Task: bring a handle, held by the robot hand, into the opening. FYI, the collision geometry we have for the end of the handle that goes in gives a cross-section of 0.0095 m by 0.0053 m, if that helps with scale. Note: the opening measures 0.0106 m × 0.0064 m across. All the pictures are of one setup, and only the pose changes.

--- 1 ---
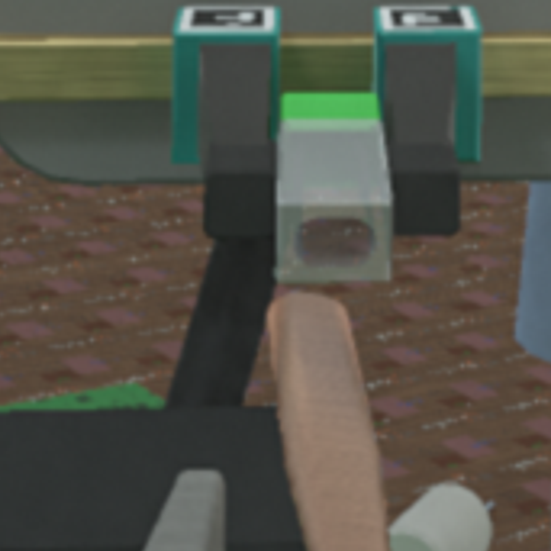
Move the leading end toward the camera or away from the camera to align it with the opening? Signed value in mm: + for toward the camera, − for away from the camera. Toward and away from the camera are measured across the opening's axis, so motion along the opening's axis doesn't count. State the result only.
0

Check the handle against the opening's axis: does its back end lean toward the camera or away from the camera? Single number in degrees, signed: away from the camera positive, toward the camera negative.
0
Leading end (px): [305, 306]

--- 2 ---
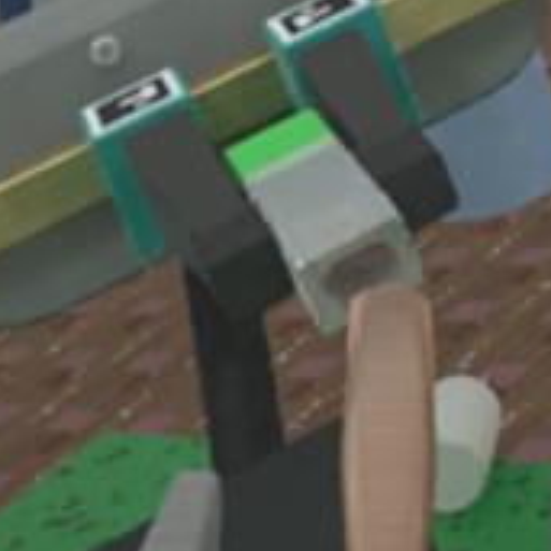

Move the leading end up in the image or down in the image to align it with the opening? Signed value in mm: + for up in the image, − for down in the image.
-4

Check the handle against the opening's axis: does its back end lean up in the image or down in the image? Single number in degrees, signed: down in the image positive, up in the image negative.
1
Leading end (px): [390, 299]

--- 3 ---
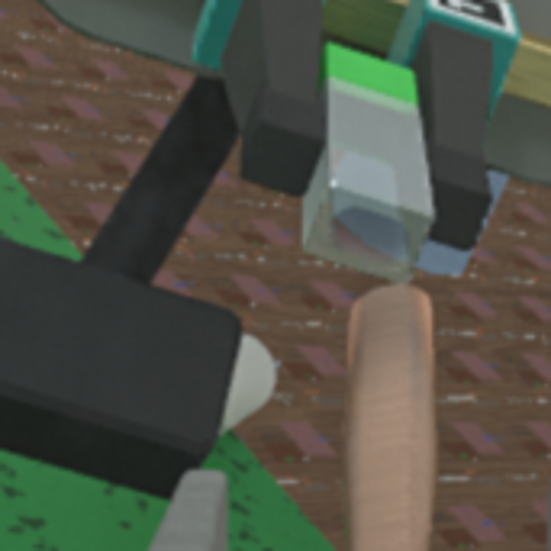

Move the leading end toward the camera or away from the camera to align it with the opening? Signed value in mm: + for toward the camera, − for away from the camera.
-4

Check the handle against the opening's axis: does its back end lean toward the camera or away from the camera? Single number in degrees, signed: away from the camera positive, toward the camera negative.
-6
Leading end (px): [391, 299]

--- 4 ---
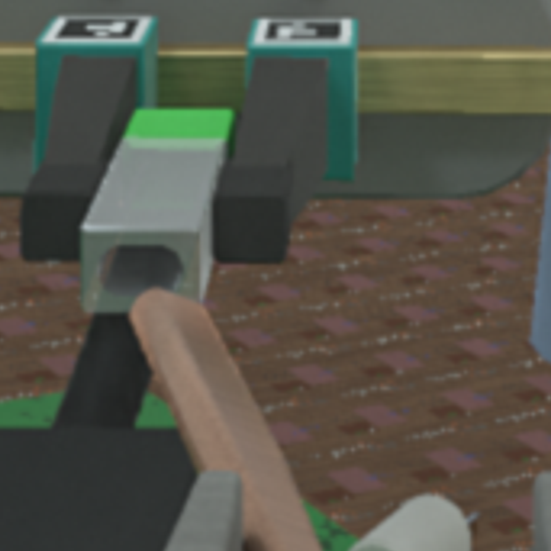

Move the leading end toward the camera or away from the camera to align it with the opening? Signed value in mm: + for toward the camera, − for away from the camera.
-2
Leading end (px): [163, 305]

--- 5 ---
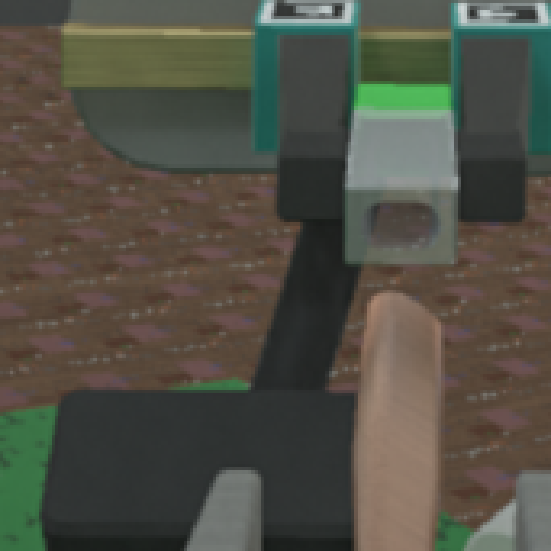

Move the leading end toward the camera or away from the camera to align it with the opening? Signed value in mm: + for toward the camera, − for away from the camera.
1

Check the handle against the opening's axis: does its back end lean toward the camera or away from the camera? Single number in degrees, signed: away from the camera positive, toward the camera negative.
-1
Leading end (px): [404, 311]

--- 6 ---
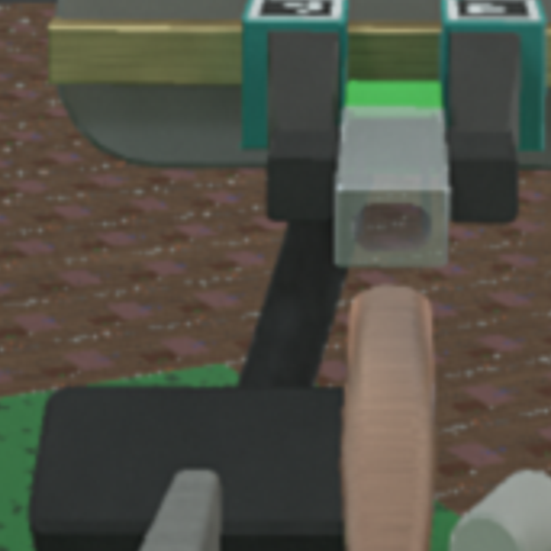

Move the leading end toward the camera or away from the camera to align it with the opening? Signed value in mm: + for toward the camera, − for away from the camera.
0

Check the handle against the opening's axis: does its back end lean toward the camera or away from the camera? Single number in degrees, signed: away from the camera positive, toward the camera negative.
0
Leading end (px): [390, 299]
